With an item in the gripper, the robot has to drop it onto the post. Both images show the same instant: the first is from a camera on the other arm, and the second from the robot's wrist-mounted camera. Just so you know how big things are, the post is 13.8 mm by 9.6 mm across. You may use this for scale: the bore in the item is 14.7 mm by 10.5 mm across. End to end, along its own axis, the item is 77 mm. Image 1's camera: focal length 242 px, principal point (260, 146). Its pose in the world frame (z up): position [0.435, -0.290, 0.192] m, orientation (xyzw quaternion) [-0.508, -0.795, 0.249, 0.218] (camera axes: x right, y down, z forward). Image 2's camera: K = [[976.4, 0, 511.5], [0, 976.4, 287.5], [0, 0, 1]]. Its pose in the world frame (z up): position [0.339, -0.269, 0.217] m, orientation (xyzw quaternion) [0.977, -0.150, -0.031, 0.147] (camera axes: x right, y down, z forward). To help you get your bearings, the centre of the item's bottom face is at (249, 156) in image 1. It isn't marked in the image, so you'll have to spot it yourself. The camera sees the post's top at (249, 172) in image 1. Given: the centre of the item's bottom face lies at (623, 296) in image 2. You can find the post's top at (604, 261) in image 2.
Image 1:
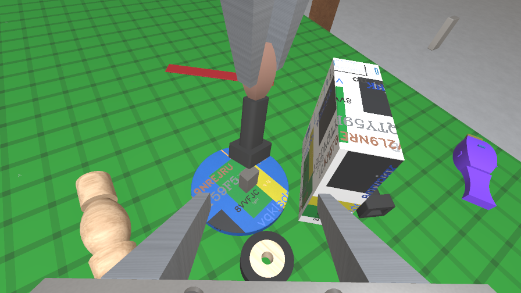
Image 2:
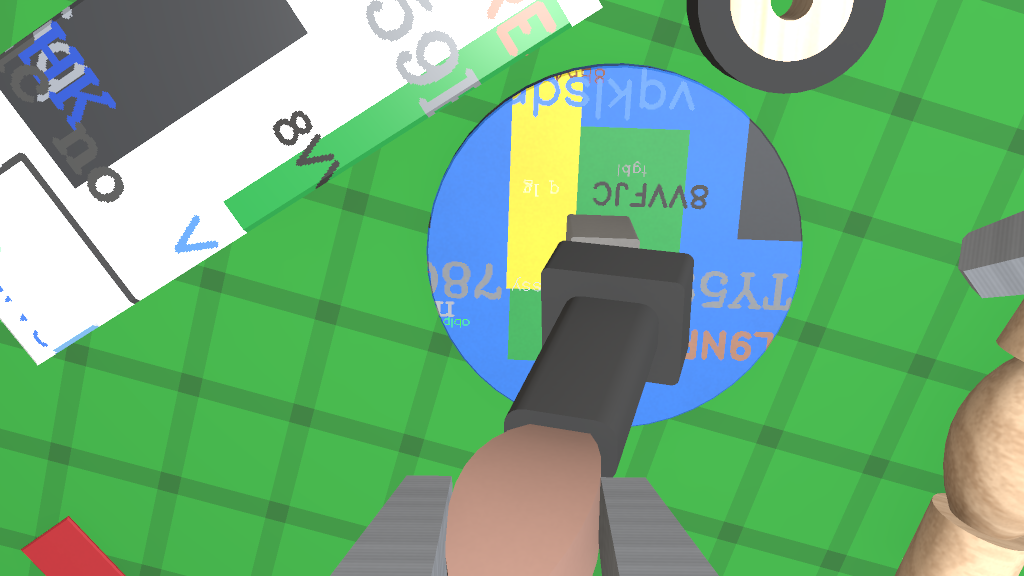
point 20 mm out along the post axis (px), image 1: (251, 157)
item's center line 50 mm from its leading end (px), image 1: (257, 89)
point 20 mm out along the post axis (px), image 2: (612, 290)
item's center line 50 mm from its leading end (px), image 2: (549, 470)
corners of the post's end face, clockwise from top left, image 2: (570, 236), (640, 239), (636, 285), (568, 282)
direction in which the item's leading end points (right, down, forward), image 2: [0.30, -0.47, 0.83]
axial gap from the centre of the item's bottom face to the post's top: 23.0 mm
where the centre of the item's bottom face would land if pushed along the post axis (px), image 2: (612, 261)
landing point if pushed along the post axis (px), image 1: (247, 173)
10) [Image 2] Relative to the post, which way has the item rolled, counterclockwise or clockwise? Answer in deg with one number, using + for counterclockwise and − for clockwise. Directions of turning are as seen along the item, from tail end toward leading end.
2
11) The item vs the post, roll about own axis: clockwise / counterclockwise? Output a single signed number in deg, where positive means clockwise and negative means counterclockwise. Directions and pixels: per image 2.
-2
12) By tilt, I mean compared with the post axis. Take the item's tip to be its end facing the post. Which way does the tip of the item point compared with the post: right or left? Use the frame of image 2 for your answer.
Right
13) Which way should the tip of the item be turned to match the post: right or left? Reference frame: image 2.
Left
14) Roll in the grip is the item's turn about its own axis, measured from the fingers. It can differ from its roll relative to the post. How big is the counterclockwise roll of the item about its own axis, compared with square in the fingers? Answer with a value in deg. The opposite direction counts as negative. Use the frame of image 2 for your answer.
2
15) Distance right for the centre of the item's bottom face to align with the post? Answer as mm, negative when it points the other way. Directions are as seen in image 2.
-1.7
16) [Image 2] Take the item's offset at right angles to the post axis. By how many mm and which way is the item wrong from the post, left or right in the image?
1.7 mm right
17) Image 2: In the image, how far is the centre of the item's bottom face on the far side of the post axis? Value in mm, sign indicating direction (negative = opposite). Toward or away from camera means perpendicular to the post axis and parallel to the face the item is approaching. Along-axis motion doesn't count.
0.6
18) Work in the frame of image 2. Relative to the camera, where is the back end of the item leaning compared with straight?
Away from the camera
